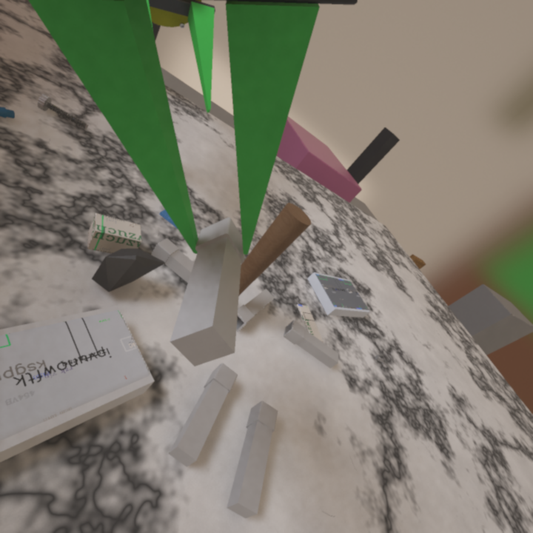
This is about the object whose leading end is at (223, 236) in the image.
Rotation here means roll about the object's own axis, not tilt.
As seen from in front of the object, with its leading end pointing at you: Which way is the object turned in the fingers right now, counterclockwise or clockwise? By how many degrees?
Clockwise, 26°
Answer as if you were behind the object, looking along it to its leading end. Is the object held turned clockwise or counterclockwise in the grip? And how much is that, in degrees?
Counterclockwise, 26°
